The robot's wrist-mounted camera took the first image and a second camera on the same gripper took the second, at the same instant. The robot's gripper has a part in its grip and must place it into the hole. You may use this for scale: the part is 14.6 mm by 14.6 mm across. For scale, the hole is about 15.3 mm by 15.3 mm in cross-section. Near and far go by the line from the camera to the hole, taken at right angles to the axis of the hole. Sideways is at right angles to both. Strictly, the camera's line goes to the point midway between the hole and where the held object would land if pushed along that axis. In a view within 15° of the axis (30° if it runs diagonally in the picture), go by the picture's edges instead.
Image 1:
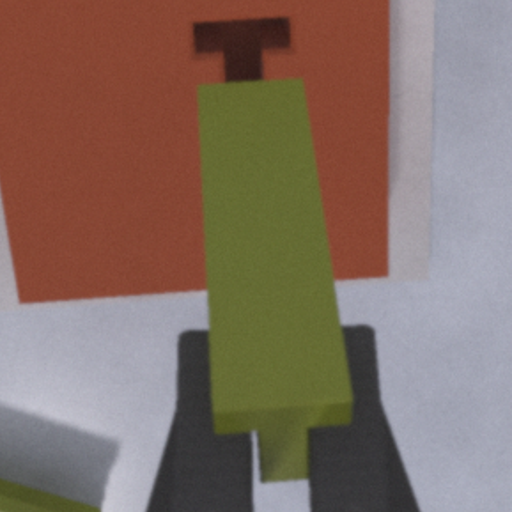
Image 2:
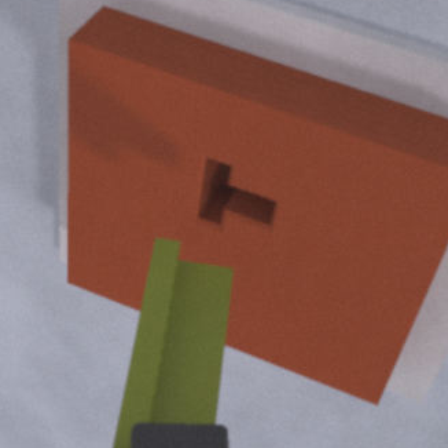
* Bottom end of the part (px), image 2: [192, 271]
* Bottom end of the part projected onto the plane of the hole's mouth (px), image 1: [244, 67]

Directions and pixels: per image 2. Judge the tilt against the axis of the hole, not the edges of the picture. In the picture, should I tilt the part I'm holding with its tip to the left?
No
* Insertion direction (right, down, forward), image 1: [-0.08, -0.45, 0.89]
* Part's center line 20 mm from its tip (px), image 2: [179, 355]
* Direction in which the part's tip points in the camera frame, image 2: [0.12, -0.75, 0.66]
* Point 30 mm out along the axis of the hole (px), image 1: [254, 143]
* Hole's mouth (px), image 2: [235, 203]
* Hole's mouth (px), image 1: [244, 67]
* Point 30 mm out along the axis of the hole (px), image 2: [174, 300]
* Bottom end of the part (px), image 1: [251, 120]
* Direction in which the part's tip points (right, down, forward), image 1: [-0.09, -0.69, 0.72]
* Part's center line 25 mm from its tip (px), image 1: [264, 246]
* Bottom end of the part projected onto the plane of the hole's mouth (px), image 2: [235, 202]
